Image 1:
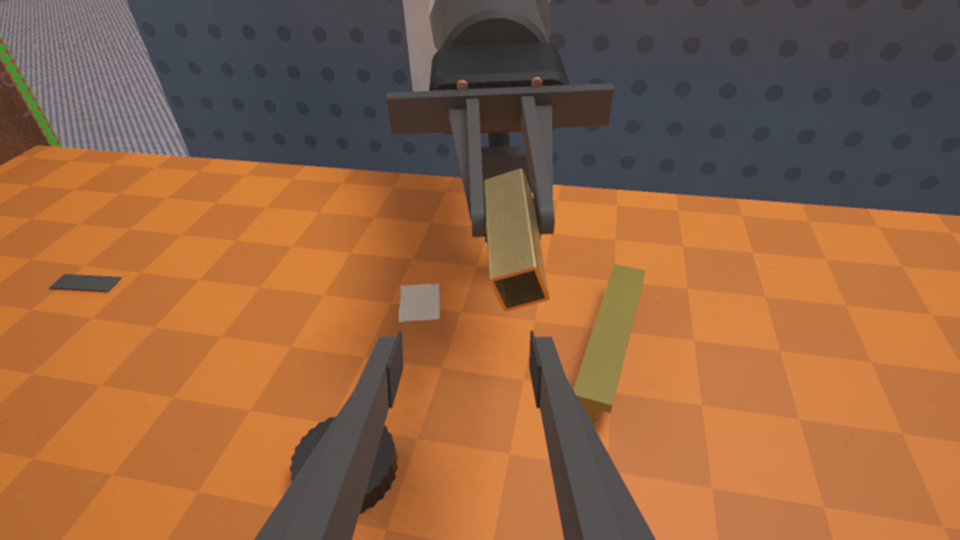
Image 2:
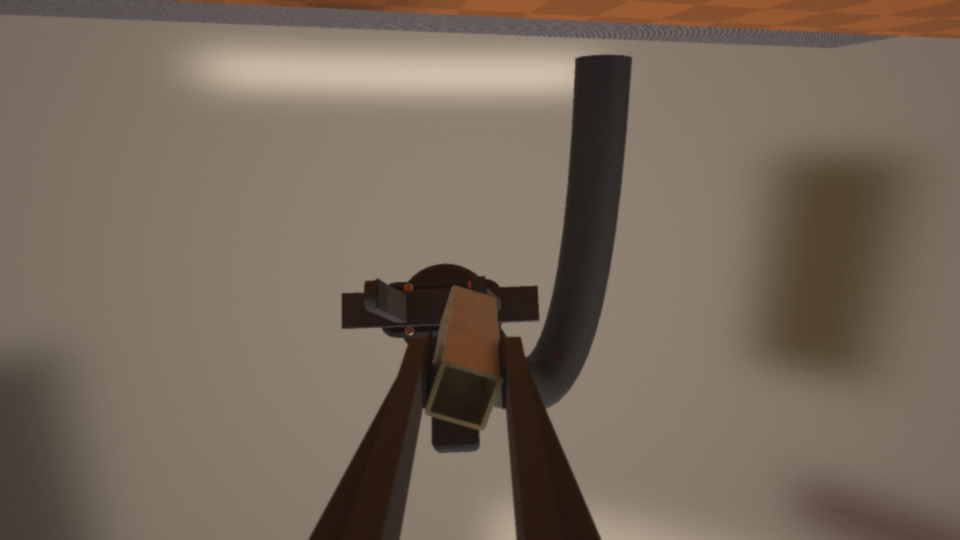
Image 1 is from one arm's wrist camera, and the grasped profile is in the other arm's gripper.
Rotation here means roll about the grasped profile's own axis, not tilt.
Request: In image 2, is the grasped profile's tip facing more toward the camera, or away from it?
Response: Away
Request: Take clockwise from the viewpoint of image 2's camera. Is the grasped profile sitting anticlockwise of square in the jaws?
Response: No
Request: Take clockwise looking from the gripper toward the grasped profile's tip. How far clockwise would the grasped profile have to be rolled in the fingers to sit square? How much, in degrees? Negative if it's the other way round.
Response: -18
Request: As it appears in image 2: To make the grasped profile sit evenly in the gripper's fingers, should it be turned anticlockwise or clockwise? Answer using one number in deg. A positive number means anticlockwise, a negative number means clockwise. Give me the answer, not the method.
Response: 18
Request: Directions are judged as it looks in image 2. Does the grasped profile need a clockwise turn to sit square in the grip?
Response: No
